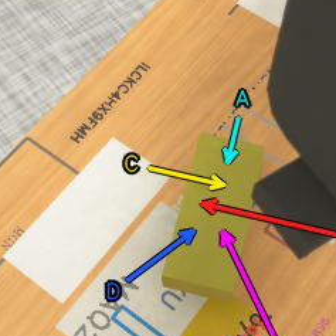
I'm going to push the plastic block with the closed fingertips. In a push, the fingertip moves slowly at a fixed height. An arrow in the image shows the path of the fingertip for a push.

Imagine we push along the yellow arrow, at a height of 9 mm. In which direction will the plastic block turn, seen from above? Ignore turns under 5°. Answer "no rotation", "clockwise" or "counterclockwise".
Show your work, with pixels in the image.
The push goes from [150, 168] to [223, 184].
In the image, it goes mostly right.
The center of mass is at [214, 214].
The push's line passes above the center of mass.
Pushing right, above the center of mass, turns it clockwise.
Answer: clockwise
